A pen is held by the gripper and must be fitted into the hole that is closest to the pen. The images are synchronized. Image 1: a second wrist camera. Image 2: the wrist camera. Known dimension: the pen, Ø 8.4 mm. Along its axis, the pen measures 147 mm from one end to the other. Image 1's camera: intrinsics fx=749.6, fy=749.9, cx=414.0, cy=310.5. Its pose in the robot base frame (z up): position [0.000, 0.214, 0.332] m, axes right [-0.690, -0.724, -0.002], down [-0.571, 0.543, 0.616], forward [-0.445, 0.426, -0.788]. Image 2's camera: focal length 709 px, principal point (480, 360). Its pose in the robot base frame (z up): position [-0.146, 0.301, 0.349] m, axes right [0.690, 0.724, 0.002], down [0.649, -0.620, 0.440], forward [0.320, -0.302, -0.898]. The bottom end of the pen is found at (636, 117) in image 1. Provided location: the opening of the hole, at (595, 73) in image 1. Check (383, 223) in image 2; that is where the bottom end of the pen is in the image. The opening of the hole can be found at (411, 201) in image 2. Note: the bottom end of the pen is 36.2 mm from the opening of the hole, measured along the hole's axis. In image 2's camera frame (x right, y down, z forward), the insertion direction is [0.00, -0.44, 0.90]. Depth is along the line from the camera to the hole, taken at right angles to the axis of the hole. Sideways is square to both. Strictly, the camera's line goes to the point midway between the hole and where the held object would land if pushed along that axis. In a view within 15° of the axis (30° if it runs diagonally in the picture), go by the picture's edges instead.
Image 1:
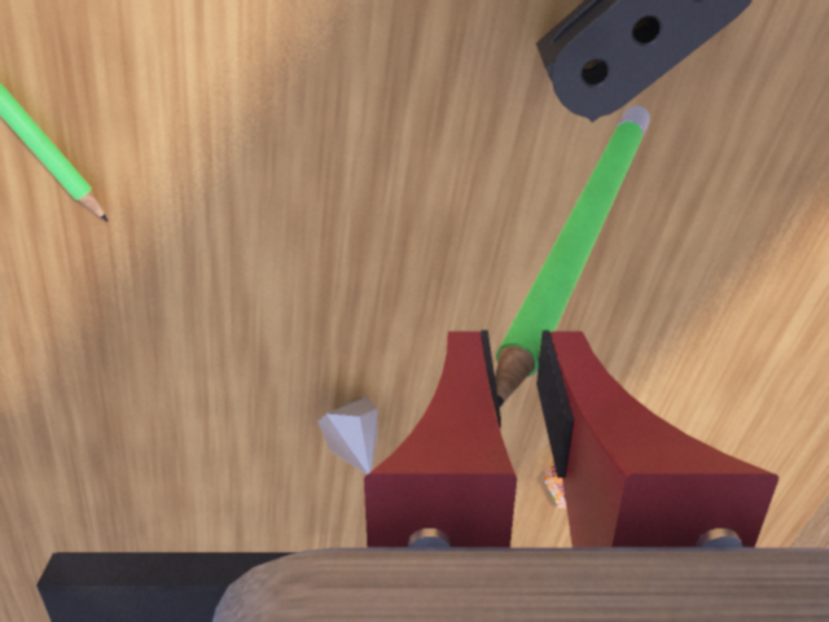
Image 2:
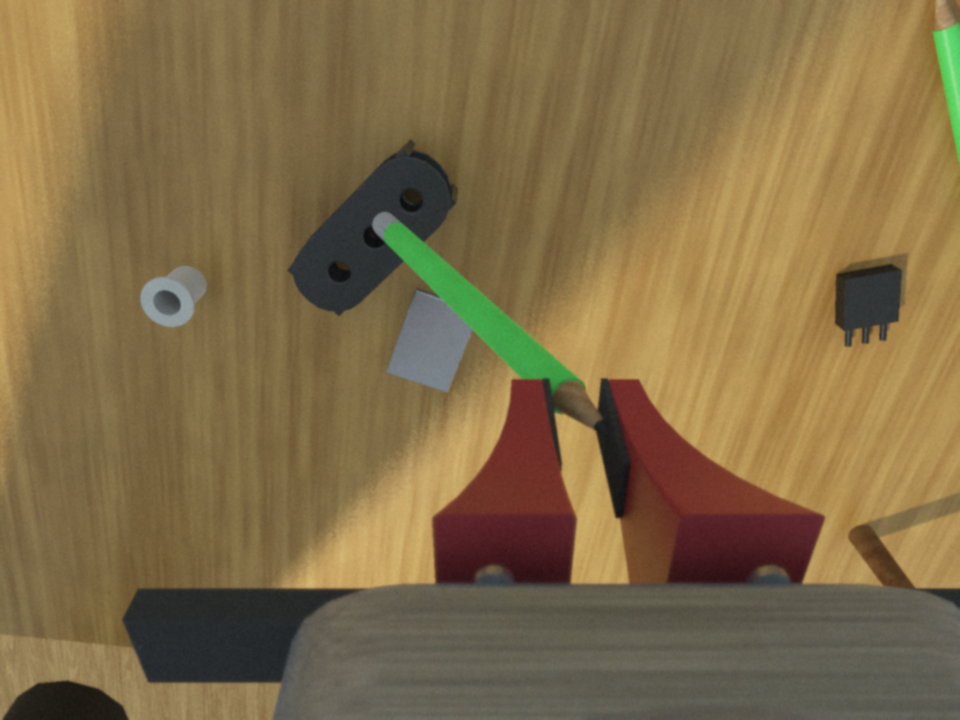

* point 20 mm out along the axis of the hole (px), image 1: (606, 95)
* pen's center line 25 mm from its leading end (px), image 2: (405, 243)
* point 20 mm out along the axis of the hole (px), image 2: (406, 214)
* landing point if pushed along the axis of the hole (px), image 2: (394, 198)
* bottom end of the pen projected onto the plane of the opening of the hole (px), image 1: (613, 76)
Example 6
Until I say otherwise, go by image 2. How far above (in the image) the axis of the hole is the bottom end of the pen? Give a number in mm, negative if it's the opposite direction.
1.0
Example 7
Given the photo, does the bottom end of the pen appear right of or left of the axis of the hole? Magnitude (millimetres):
6.6 mm left
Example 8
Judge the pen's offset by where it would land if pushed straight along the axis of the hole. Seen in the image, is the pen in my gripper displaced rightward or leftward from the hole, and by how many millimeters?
Leftward, 6.6 mm
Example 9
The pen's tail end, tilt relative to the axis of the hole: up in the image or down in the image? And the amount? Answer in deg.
1° down
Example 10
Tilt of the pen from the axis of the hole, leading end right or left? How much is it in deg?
23° left
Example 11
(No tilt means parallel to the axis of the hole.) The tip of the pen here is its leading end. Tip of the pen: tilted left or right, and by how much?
Left by 23°
